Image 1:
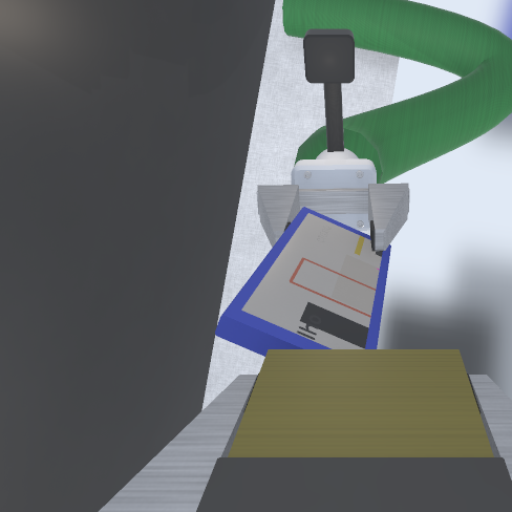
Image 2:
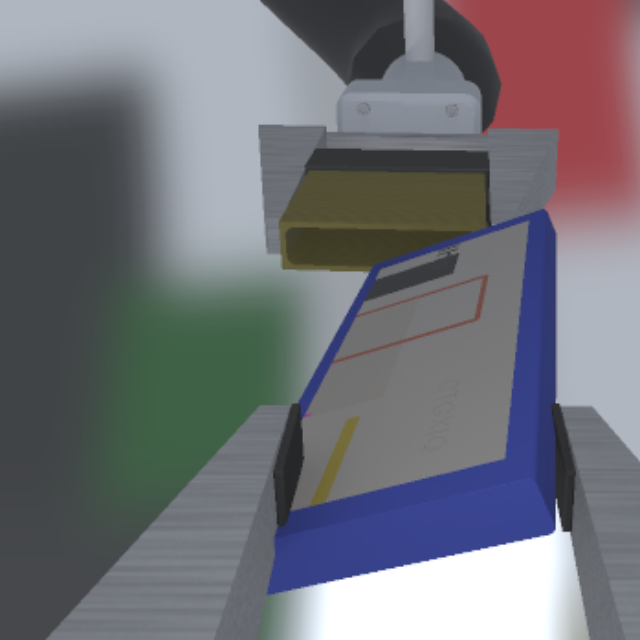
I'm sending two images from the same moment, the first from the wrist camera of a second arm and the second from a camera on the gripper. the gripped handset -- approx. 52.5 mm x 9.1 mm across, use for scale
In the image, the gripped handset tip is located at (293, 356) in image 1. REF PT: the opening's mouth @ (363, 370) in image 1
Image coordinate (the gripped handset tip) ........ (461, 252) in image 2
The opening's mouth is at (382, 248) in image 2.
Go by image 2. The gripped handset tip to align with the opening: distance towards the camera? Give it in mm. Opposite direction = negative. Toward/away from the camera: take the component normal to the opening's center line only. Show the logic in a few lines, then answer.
Image 2: tip at (461, 252), opening at (382, 248)
Image 1: tip at (293, 356), opening at (363, 370)
Let g be the gap along the axis, d the offset away from image 2's camera, and s the offset to the right in image 2
s ≈ 22.1 mm
In image 2 it looks -4.3 mm out along the axis: 0.49 g + 0.87 d - 0.1 s = -4.3
In image 1 it looks 3.5 mm out along the axis: 0.63 g - 0.76 d - 0.13 s = 3.5
Solving: g = 4.3 mm, d = -4.8 mm
=> -4.8
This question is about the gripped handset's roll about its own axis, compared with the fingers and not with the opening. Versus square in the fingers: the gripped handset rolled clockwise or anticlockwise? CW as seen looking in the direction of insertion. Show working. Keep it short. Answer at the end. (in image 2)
Across its tip, its midline runs from (377, 279) to (552, 223)
Square in the fingers, that would run from (369, 245) to (558, 259)
So it's rolled about 23° anticlockwise
=> Anticlockwise
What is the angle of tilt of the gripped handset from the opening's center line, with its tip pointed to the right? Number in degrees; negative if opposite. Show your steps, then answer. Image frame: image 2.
Tip at (461, 252)
50 mm back along its center line: (430, 357)
If it were straight, that would be at (457, 370)
The difference has a component of 28.4 px to the left
At about 4.83 px/mm, that's 28.4 / 4.83 = 5.9 mm
Its rear end leans asin(5.9 / 50) = 7° that way, so its tip points to the right
=> 7
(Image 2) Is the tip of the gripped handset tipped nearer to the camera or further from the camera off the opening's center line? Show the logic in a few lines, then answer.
If it were straight, the gripped handset would be seen about 29° from end-on
It's seen about 27° from end-on
Its rear end leans 29 - 27 = 2° nearer to the camera, so its tip points further from the camera
=> Further
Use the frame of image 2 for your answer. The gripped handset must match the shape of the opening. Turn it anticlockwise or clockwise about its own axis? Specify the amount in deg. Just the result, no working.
23 deg clockwise
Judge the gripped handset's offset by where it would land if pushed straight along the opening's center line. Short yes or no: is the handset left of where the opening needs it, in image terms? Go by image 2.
No
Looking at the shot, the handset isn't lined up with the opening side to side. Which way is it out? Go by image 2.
Right
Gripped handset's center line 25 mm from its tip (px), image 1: (312, 310)
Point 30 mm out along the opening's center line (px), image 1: (364, 316)
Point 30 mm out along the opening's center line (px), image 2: (366, 308)
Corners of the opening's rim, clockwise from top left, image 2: (284, 227), (480, 231), (479, 269), (287, 264)
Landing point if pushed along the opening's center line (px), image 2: (462, 245)
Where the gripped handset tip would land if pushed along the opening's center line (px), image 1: (291, 365)
